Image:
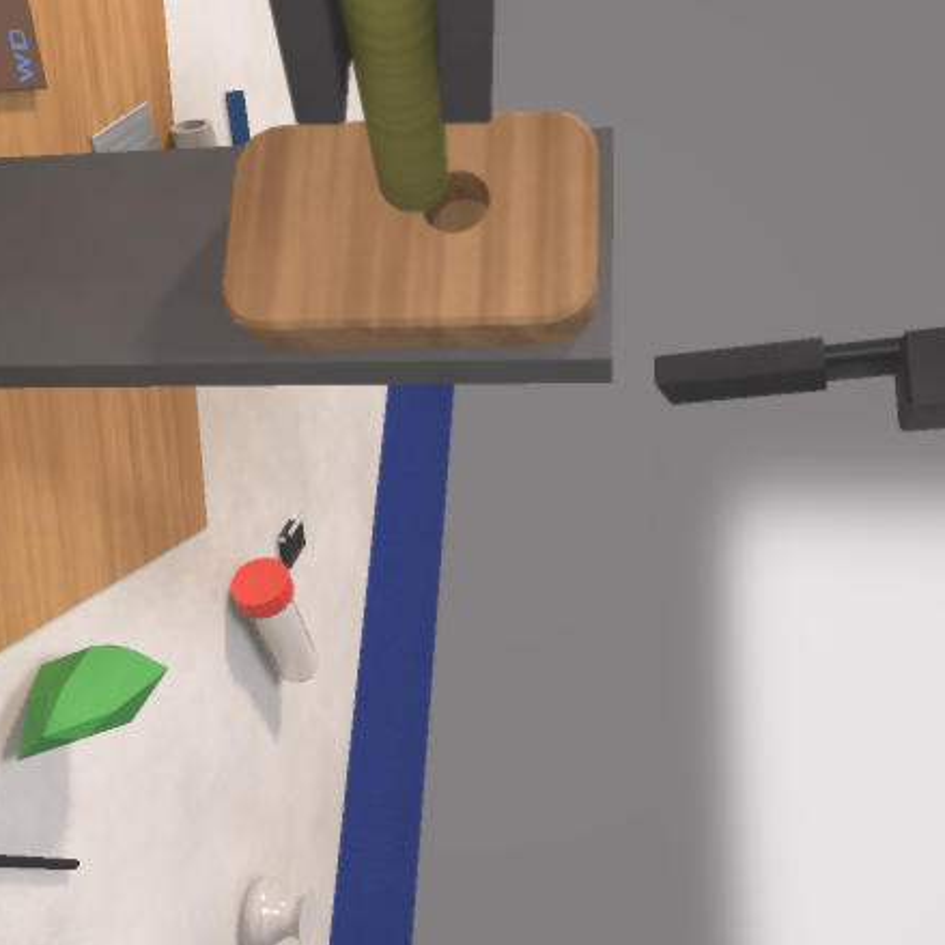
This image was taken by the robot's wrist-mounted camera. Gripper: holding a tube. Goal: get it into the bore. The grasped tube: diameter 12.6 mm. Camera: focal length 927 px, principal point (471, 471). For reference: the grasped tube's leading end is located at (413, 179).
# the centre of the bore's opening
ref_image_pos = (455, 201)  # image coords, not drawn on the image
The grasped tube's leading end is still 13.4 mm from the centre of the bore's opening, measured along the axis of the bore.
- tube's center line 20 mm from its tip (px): (405, 119)
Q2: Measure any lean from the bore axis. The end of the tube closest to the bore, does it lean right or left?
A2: It leans left.
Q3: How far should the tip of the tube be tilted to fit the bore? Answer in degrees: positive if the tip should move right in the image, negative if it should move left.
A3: +6°
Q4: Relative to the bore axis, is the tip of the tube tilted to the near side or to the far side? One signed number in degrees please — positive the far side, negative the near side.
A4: 8
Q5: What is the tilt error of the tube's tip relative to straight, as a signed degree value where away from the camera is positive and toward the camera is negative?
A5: +8°
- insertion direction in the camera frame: [0.15, 0.24, 0.96]
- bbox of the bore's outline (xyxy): [421, 170, 489, 233]
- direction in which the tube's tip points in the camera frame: [0.00, 0.16, 0.99]
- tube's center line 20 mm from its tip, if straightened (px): (387, 110)
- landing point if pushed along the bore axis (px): (427, 217)
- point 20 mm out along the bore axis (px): (436, 140)
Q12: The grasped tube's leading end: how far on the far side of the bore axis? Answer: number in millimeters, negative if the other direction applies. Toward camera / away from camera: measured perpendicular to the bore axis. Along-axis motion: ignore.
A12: -1
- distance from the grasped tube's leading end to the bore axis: 6 mm
